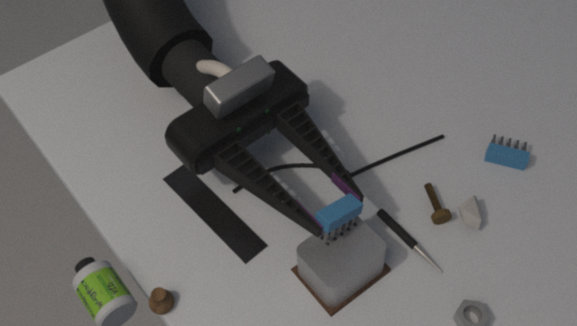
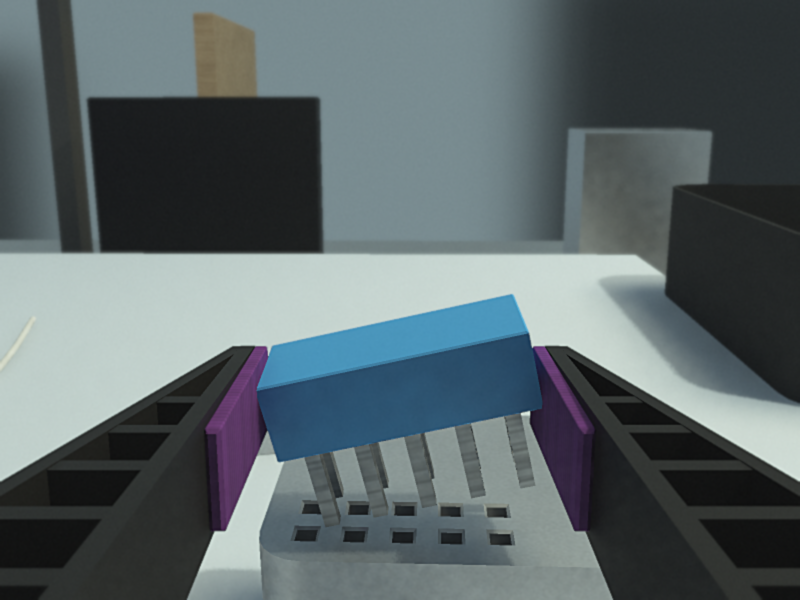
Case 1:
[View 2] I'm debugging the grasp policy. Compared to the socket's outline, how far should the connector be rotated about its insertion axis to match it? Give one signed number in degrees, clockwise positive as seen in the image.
2°
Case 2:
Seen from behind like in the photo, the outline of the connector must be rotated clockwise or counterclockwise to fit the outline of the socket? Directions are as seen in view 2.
clockwise
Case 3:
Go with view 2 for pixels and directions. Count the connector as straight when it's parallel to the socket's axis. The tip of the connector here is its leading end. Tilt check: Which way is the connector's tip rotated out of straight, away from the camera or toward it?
The tip is rotated 2° away from the camera.
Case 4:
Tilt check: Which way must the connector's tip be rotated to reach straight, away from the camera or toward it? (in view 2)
The tip must be rotated 2° toward the camera.
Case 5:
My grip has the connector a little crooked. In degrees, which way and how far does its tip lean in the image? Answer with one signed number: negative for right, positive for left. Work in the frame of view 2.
-13°
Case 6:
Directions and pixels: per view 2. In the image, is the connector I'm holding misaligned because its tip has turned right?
Yes
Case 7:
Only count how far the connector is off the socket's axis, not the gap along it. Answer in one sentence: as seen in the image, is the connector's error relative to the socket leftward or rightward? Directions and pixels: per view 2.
Its error is rightward.
